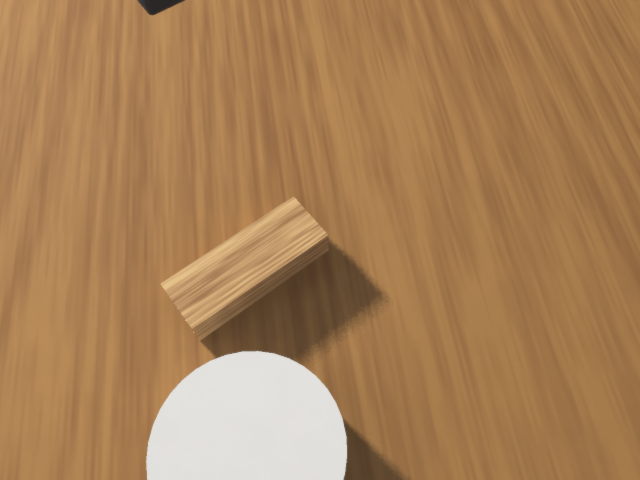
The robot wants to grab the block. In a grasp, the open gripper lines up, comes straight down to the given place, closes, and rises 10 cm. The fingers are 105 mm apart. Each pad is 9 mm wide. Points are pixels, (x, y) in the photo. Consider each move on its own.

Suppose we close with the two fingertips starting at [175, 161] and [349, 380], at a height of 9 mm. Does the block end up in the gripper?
Yes

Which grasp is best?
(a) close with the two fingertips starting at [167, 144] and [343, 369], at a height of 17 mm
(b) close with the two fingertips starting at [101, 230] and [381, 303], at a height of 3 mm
(b)

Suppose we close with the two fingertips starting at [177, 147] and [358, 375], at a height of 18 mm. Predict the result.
The fingers miss it, and close on air.

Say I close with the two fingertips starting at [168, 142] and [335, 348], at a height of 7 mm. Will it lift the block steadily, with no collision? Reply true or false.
true

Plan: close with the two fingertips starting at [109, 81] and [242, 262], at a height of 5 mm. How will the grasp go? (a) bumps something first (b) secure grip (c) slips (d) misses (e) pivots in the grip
a

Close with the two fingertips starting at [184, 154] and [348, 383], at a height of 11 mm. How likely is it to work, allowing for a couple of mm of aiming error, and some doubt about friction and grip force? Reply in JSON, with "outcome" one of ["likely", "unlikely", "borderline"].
{"outcome": "borderline"}
